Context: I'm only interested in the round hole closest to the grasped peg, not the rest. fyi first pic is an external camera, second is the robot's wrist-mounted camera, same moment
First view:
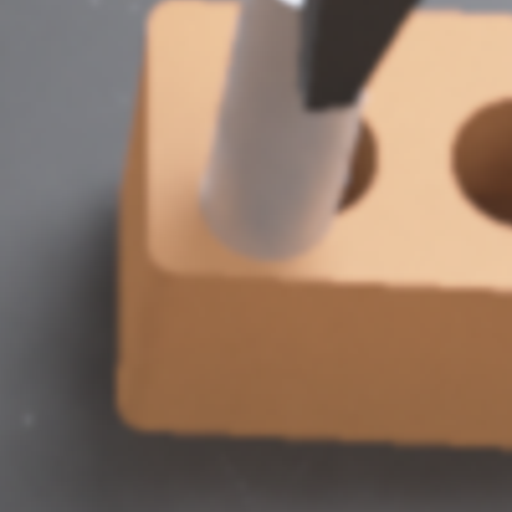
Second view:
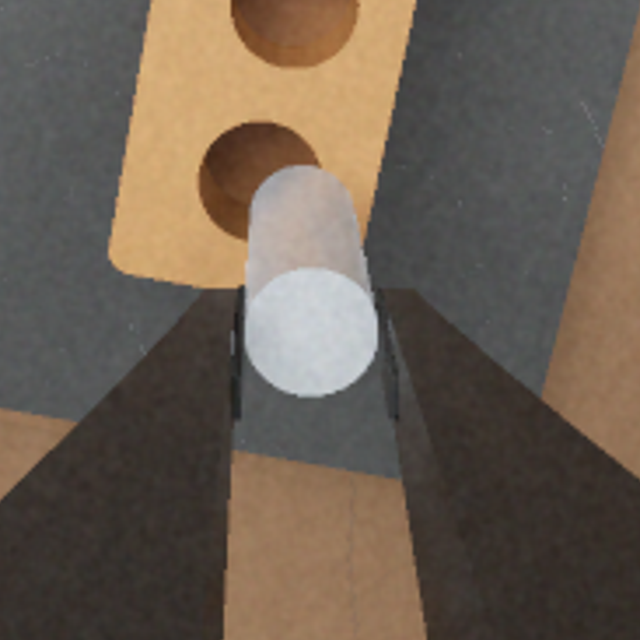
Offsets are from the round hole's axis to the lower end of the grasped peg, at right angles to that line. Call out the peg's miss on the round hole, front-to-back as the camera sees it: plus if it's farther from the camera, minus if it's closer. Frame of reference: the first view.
-6.9 mm
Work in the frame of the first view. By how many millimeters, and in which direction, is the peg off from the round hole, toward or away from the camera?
6.9 mm toward the camera
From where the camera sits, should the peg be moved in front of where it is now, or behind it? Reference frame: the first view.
behind
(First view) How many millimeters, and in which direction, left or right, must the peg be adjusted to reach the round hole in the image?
2.0 mm, right
